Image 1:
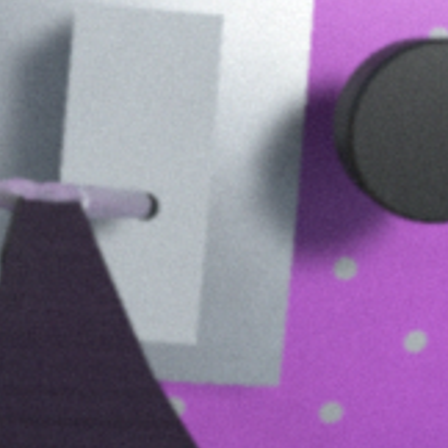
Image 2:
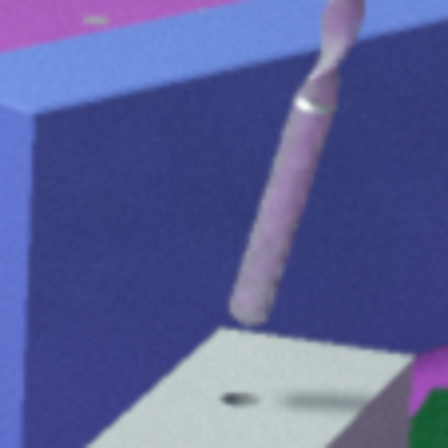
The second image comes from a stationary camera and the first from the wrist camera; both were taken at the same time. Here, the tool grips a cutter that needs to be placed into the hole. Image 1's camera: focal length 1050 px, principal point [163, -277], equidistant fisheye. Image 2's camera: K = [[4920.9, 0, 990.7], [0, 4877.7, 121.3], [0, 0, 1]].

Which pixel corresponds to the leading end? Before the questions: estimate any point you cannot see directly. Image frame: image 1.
[137, 203]
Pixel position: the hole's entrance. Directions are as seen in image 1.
[144, 206]
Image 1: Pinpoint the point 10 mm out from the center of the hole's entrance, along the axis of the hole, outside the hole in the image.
[143, 217]
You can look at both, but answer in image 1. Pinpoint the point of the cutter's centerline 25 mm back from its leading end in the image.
[85, 202]
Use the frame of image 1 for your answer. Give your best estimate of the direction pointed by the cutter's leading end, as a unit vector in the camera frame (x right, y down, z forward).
[0.26, 0.43, 0.86]
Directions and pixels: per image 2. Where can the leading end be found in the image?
[247, 315]
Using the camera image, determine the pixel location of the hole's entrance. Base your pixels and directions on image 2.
[240, 399]
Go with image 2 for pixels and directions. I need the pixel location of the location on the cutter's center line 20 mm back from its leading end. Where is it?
[290, 180]
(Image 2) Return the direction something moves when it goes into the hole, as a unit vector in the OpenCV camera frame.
[-0.09, 0.96, 0.27]
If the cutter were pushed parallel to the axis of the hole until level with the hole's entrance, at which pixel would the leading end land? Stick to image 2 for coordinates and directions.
[242, 407]
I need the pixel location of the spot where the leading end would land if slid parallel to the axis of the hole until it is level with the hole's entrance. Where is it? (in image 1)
[138, 192]
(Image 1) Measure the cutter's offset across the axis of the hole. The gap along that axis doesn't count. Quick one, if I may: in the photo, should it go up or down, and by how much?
Down, 2.6 mm
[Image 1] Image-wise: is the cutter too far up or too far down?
Too far up
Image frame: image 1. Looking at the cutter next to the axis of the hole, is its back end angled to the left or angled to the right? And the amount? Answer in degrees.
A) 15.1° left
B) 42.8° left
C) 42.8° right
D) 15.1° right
A
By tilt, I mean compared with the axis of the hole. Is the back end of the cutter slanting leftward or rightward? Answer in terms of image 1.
It slants leftward.
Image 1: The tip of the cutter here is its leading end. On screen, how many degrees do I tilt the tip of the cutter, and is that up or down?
9.9°, up
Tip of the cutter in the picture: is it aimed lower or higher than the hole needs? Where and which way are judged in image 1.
lower
